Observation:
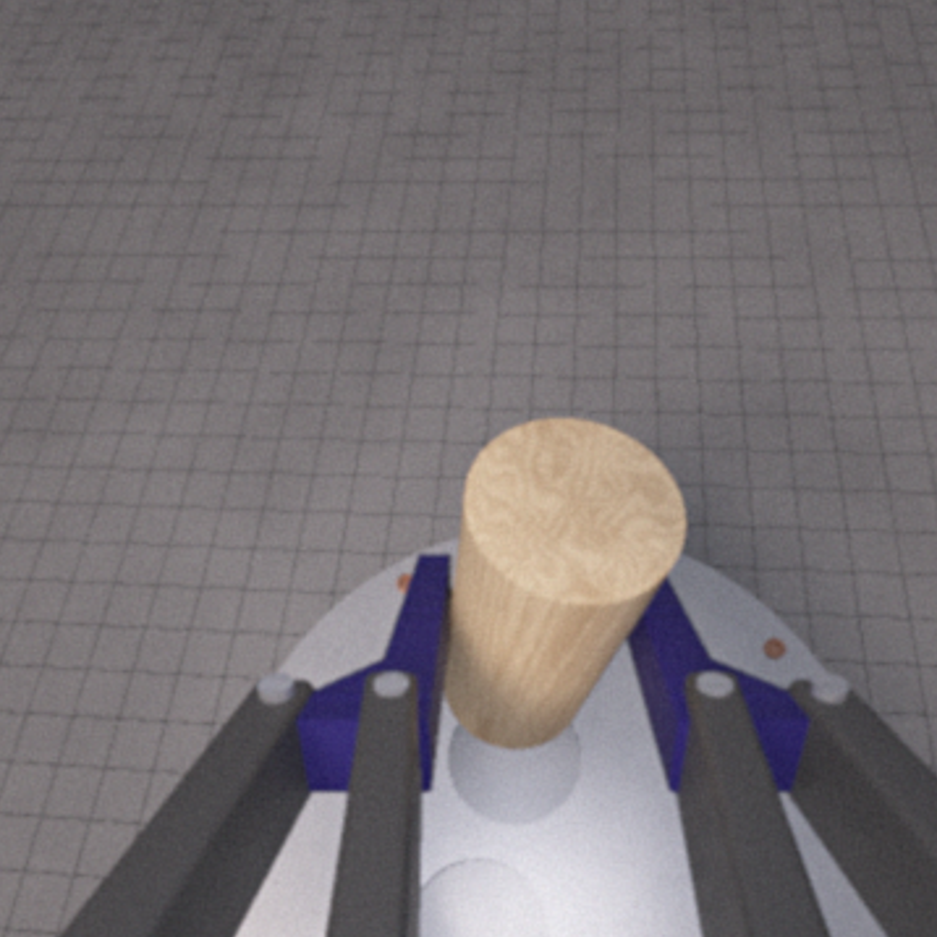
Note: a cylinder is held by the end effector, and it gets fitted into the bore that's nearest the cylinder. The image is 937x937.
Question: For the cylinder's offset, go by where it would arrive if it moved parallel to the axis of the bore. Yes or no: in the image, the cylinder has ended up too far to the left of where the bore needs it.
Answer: No
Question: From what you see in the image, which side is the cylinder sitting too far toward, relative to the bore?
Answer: The right
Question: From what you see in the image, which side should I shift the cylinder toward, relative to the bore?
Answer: The left
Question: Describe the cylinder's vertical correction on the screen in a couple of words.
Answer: Move it down
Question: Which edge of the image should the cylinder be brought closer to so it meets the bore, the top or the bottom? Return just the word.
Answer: bottom
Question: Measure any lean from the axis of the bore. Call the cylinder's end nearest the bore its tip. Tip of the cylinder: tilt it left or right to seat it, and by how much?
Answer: Right by 10°
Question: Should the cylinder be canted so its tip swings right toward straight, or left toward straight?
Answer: Right
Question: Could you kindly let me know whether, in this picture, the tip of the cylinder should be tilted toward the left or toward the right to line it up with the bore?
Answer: The tip should be tilted toward the right.
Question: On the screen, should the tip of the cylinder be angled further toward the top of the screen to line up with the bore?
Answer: Yes
